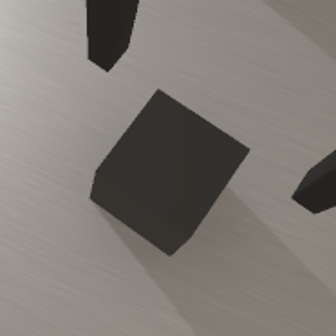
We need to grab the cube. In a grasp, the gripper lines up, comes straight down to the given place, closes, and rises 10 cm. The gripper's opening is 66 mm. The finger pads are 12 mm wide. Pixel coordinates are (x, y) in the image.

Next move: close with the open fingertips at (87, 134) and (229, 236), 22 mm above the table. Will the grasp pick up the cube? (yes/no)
yes
